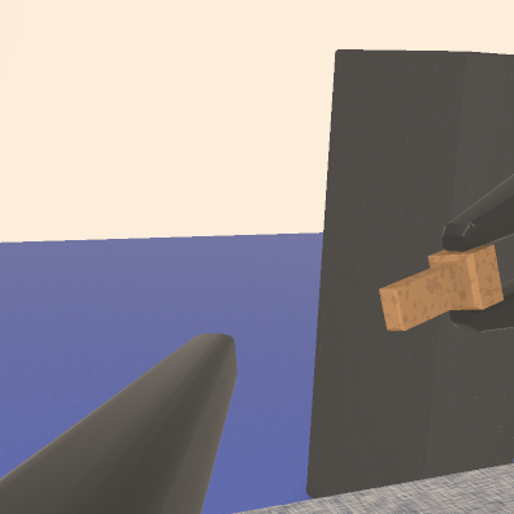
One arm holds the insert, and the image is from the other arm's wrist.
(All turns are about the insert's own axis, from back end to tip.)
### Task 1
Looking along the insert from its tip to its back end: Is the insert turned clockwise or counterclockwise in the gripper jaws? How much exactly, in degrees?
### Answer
Counterclockwise, 6 degrees

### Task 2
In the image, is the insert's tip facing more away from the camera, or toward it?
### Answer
Toward
